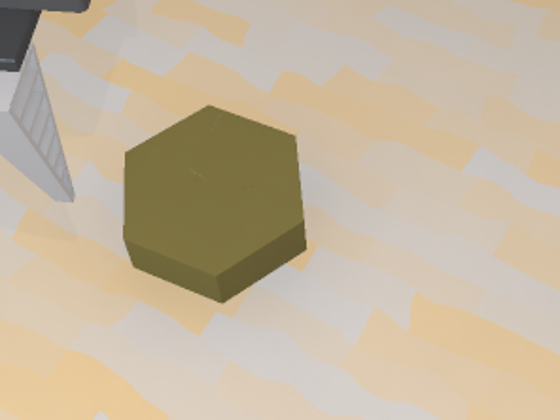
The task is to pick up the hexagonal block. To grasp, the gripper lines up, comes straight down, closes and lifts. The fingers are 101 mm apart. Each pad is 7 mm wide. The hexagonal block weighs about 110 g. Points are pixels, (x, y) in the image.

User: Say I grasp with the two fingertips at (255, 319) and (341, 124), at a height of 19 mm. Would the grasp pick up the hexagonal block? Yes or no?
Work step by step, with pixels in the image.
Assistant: Way in: clear.
The fingers overlap it by 6 mm from their tips.
They only catch its edge, so the first finger pushes it aside.
Answer: No
